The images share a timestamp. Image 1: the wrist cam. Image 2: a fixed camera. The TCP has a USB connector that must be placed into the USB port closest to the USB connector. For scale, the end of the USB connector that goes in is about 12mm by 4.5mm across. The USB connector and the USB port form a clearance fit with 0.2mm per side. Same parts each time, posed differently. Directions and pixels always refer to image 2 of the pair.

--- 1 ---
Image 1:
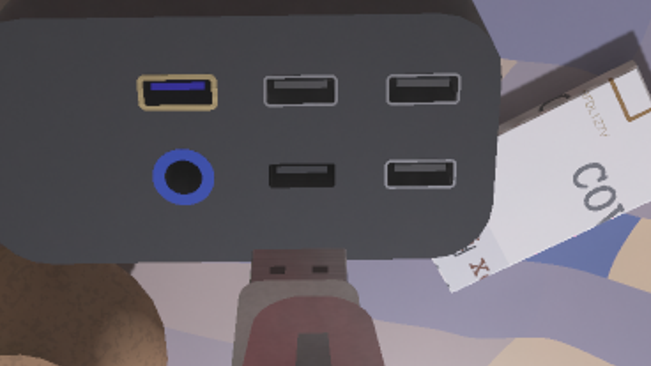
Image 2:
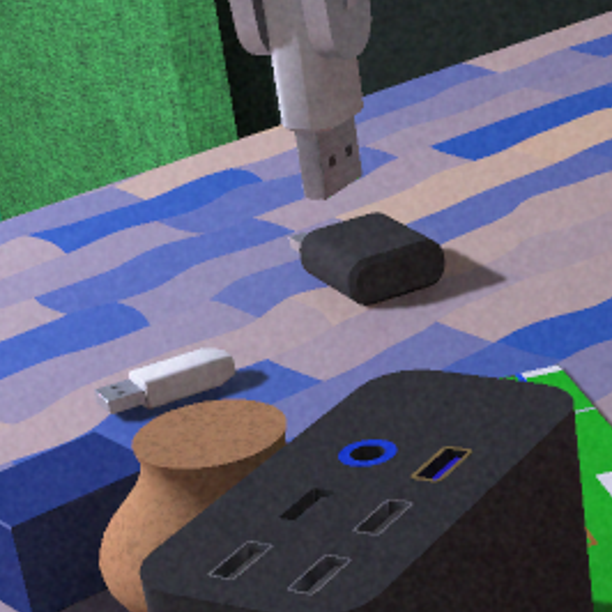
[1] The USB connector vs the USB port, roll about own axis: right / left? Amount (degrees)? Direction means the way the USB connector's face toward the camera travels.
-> 0 degrees
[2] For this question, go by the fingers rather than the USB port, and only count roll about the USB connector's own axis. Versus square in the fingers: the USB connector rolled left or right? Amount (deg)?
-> 0 degrees
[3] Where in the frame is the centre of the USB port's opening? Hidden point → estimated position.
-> (383, 516)
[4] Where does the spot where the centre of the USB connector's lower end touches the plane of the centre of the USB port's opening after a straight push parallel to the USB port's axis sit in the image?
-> (383, 516)
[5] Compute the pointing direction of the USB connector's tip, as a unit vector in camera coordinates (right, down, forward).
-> [0.10, 0.87, 0.49]
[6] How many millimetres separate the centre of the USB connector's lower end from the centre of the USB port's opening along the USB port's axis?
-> 64 mm

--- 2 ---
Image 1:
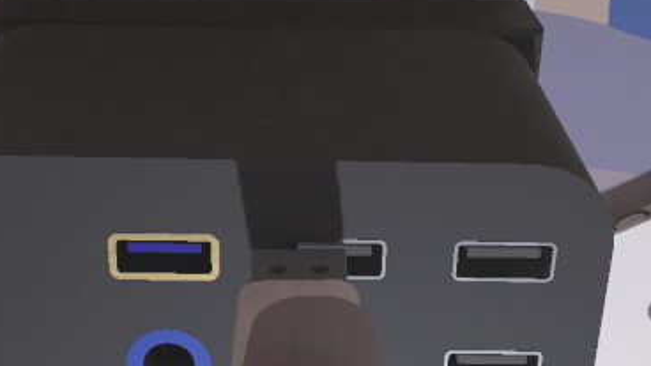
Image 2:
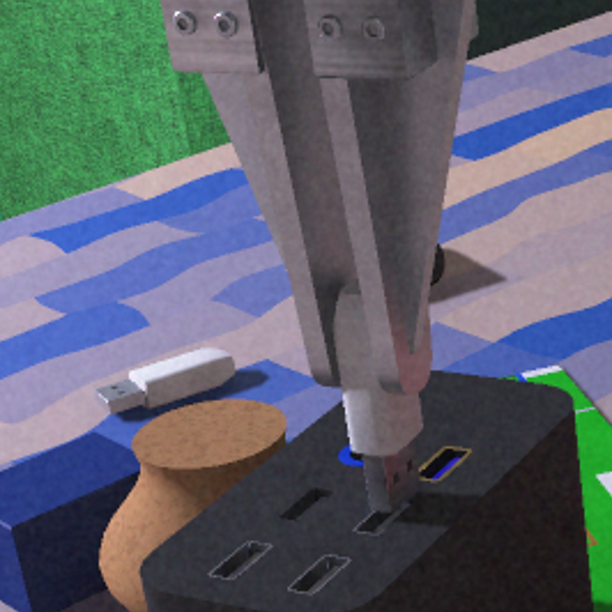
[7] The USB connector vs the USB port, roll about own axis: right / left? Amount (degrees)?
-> 2 degrees right
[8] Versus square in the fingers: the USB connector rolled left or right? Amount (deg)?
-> 0 degrees
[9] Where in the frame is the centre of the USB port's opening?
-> (383, 516)
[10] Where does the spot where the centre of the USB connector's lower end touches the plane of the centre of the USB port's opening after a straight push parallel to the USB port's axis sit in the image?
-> (397, 505)
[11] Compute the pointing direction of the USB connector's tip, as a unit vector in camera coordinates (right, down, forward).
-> [0.10, 0.87, 0.49]
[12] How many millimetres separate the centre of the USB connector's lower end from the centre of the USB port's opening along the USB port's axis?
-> 2 mm

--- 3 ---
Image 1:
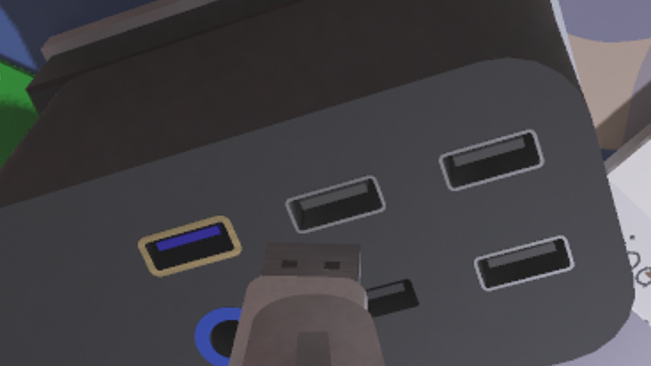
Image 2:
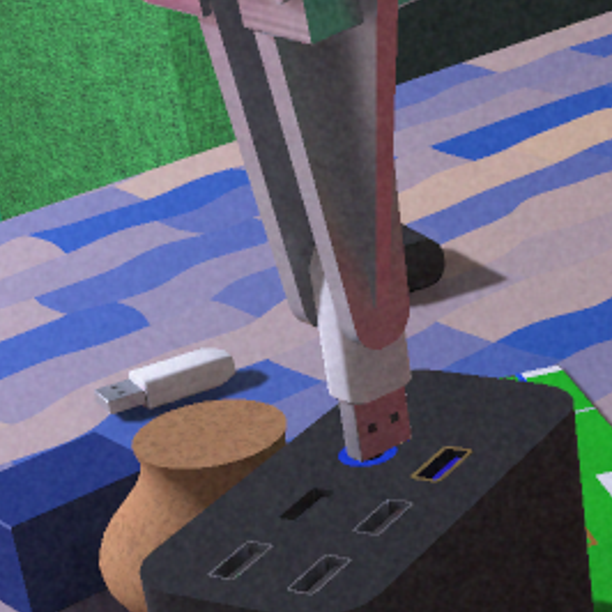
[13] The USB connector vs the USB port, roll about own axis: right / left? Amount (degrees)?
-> 19 degrees left
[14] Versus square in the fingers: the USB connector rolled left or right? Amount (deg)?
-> 0 degrees
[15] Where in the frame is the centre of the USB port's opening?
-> (383, 516)
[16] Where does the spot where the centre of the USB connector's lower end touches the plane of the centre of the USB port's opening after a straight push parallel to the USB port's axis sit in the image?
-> (389, 511)
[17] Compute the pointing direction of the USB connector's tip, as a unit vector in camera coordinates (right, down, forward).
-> [0.10, 0.87, 0.49]
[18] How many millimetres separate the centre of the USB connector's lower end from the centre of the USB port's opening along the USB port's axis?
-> 13 mm

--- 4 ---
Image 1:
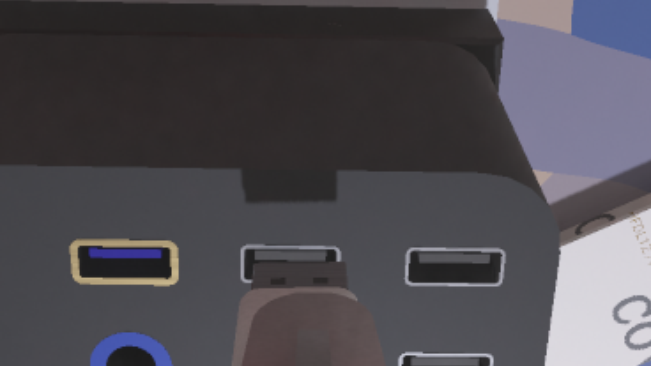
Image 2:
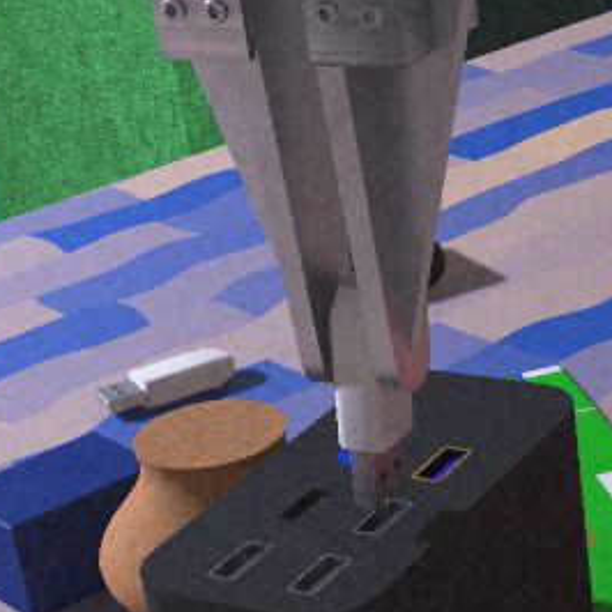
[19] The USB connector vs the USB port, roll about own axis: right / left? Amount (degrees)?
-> 2 degrees right
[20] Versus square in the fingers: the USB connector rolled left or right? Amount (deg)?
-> 0 degrees
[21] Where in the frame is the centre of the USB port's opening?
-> (383, 516)
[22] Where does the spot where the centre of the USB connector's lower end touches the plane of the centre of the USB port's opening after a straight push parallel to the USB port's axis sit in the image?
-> (385, 521)
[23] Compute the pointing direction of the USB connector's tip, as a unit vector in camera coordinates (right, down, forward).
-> [0.03, 0.86, 0.51]
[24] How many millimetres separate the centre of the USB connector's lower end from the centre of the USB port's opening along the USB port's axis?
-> 5 mm

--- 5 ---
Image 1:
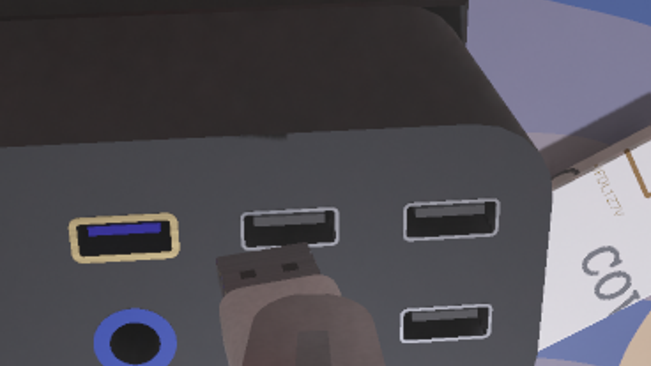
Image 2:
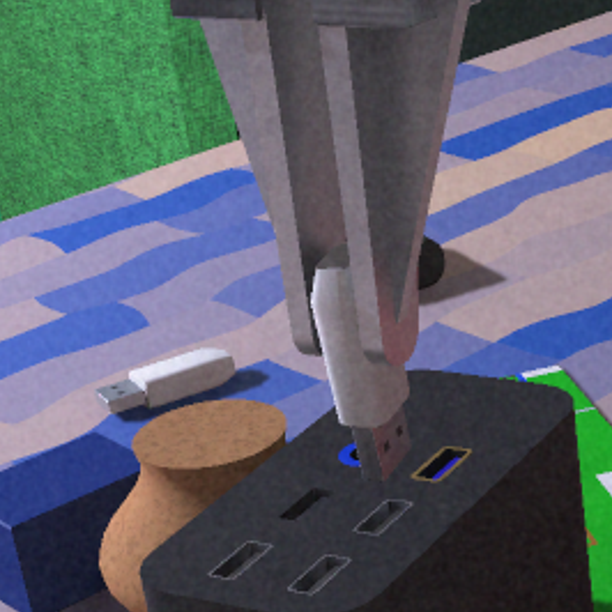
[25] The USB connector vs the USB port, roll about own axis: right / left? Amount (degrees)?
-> 4 degrees right
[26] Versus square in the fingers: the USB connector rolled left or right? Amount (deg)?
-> 4 degrees right
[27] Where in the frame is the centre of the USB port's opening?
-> (383, 516)
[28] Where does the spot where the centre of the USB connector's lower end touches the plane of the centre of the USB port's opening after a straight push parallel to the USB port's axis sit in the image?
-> (394, 506)
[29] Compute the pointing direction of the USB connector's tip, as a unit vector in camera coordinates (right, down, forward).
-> [0.15, 0.81, 0.56]
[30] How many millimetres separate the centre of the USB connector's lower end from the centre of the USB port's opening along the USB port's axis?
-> 9 mm

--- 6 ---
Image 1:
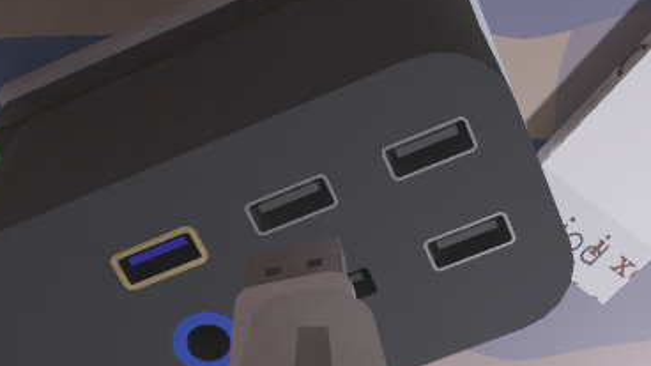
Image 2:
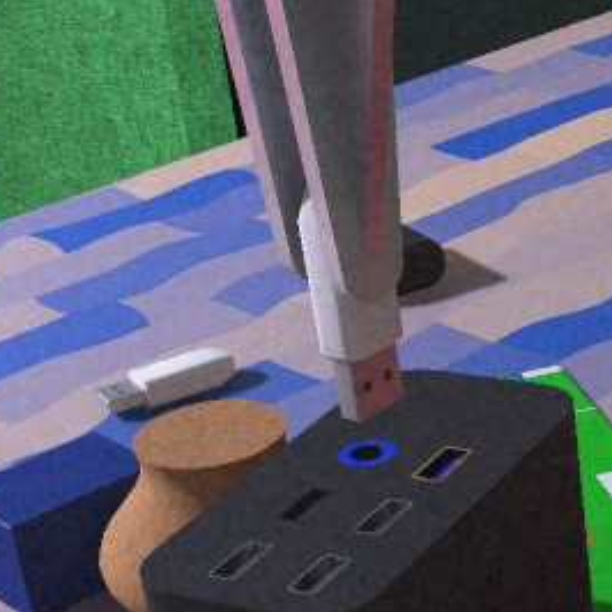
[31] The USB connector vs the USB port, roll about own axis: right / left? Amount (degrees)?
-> 11 degrees left
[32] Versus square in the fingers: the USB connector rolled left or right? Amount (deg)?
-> 12 degrees right
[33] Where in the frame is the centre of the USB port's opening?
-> (383, 516)
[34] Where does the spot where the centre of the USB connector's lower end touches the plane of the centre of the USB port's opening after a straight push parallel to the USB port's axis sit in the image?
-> (390, 525)
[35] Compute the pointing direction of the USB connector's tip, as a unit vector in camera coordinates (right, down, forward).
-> [0.12, 0.87, 0.48]
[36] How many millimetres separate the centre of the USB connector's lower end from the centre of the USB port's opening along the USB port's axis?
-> 24 mm
